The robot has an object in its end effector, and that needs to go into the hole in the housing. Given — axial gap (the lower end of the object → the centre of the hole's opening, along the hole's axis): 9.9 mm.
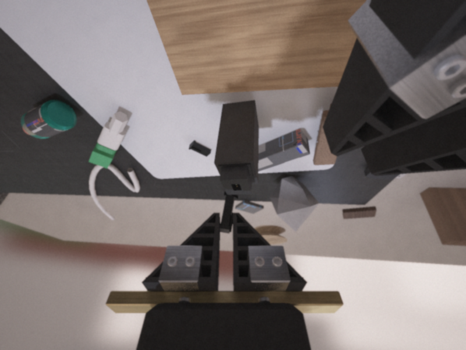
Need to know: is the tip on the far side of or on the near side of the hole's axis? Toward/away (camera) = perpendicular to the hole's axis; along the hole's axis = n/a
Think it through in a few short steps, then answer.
Tip at (230, 197), hole at (236, 187)
Gap along the axis ≈ 9.9 mm
Pushed straight in, it lands at (231, 184)
Its miss has a component of 2.3 px to the near side
Scale that way ≈ 0.68 px/mm
Offset = 2.3 / 0.68 = 3.4 mm
So: Near side

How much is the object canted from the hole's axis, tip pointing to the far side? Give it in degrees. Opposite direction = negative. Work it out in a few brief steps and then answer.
If it were straight, the object would be seen about 65° from end-on
It's seen about 69° from end-on
Its back end leans 69 - 65 = 4° to the far side, so its tip points to the near side
So: -4

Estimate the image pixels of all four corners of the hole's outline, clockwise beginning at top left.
(230, 184), (239, 183), (241, 190), (233, 190)

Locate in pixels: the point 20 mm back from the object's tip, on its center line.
(225, 227)

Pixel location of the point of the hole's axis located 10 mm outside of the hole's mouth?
(235, 200)

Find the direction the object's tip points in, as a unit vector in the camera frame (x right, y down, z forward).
[0.16, -0.87, 0.46]

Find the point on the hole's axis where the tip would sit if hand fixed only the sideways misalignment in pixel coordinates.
(235, 200)
